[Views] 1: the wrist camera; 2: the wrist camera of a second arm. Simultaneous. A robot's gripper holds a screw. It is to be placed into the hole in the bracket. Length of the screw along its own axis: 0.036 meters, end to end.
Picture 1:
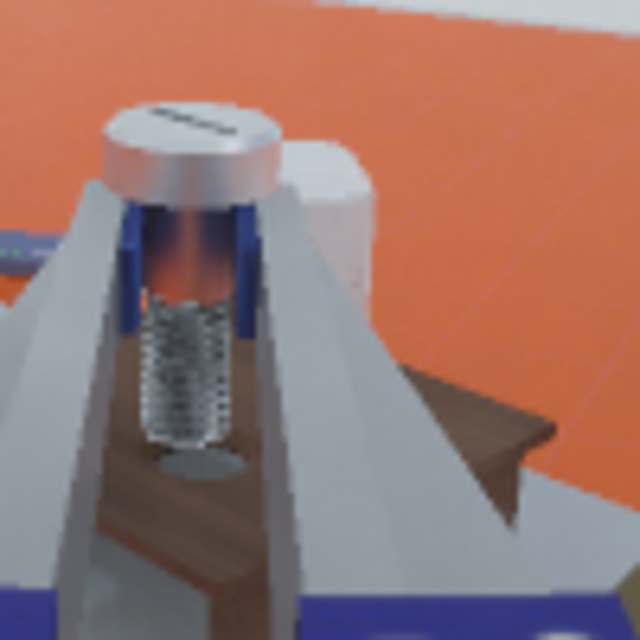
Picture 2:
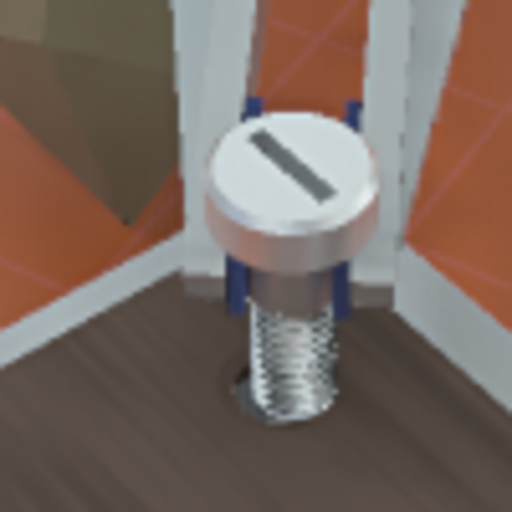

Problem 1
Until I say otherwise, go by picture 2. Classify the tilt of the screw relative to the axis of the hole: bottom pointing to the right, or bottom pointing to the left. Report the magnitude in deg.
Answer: 0°

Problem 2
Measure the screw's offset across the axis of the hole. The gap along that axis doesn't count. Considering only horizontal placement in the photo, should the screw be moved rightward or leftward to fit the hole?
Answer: It should be moved leftward.

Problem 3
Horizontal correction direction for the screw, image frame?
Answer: left

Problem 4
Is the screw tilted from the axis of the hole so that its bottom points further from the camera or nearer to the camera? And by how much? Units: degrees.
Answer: 0°

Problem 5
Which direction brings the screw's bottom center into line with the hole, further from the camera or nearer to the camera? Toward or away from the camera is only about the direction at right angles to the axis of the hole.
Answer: further

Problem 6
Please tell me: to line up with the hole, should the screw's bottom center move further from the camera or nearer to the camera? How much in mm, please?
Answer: 2 mm further
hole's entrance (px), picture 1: (202, 451)
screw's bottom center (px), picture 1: (184, 430)
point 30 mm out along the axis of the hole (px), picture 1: (211, 198)
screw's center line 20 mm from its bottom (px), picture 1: (189, 265)
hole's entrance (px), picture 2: (277, 383)
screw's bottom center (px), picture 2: (293, 390)
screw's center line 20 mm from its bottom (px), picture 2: (292, 271)
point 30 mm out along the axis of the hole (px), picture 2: (273, 200)
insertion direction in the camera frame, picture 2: [0.05, 0.75, 0.66]
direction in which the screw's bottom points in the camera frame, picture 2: [0.04, 0.74, 0.67]
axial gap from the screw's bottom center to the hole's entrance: 1 mm
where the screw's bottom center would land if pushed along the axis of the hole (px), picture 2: (293, 398)
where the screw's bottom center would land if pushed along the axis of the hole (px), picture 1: (184, 442)

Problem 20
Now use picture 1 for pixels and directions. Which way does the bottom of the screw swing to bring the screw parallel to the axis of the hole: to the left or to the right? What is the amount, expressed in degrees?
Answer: 0°
